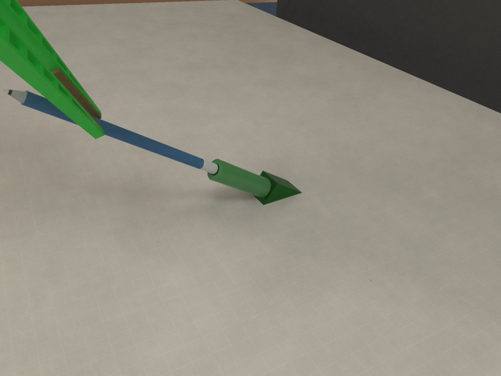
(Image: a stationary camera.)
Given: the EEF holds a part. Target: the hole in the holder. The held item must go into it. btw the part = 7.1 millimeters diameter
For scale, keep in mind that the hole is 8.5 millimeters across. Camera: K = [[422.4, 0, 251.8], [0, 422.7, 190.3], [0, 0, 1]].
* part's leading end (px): (215, 169)
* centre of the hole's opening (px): (214, 169)
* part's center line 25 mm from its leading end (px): (186, 158)
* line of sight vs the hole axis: 51°
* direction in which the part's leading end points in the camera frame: [0.67, 0.24, 0.70]
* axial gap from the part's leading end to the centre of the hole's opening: 0.2 mm
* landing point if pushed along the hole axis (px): (215, 169)
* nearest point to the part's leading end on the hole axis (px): (214, 169)
